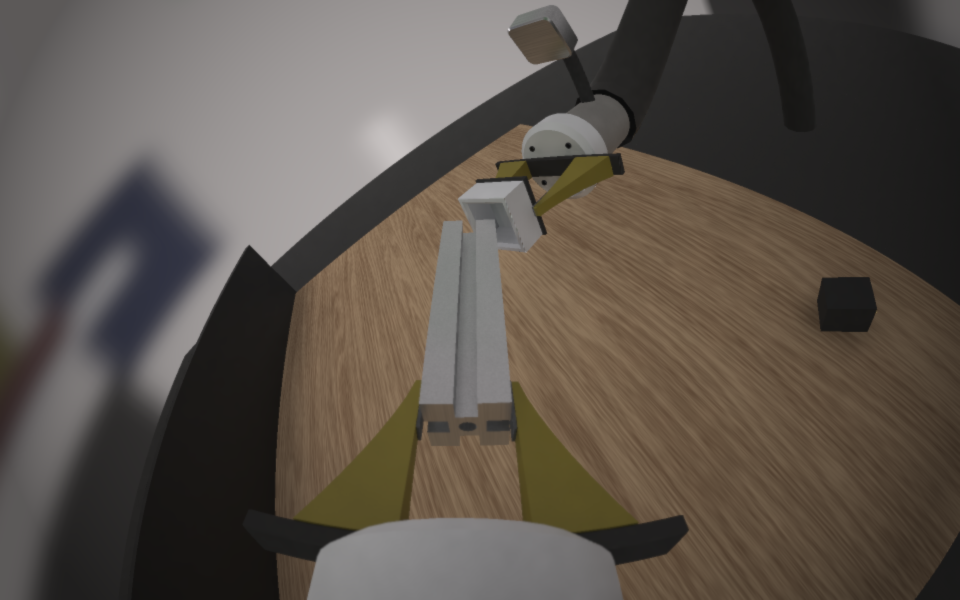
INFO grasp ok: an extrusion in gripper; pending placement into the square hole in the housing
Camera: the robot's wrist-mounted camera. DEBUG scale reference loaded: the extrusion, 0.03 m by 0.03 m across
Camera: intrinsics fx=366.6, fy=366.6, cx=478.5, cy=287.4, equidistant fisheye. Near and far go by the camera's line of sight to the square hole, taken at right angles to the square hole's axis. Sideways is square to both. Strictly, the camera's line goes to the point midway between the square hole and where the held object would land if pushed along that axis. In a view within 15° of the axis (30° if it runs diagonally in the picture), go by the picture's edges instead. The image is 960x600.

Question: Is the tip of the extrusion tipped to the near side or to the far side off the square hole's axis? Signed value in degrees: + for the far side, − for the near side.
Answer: 35
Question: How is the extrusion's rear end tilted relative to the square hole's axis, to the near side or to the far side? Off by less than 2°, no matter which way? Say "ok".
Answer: Near side
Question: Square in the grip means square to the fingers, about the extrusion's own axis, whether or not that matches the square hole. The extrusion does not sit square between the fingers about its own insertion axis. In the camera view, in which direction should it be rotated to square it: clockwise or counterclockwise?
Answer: Clockwise
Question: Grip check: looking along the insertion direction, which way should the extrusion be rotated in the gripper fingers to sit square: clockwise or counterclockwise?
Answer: Clockwise
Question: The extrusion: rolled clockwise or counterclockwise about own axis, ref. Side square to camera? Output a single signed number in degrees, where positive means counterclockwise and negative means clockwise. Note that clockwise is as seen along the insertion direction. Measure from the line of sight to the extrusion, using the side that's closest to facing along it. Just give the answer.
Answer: 3
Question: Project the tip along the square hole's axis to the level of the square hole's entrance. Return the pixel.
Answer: (491, 221)
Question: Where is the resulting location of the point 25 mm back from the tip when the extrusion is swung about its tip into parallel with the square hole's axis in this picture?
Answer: (443, 268)
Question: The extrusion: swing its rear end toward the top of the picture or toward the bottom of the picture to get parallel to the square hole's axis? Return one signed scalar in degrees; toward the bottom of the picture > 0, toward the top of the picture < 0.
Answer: -21
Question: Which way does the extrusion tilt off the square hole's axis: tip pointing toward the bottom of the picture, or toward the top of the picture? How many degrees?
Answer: 21° up
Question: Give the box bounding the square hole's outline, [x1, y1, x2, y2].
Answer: [465, 204, 517, 246]
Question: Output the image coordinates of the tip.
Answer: (470, 242)
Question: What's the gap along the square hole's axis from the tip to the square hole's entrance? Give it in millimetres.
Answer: 22.3 mm
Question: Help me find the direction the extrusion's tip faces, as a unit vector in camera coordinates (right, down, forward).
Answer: [-0.01, -0.62, 0.79]
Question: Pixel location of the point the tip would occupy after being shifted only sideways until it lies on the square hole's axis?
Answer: (470, 245)
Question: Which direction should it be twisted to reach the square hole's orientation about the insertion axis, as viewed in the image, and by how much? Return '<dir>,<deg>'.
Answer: counterclockwise,21
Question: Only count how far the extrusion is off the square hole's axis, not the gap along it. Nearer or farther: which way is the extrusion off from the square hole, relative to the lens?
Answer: Nearer
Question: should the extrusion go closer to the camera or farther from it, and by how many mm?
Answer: farther from the camera, 3.0 mm
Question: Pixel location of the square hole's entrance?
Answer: (491, 225)
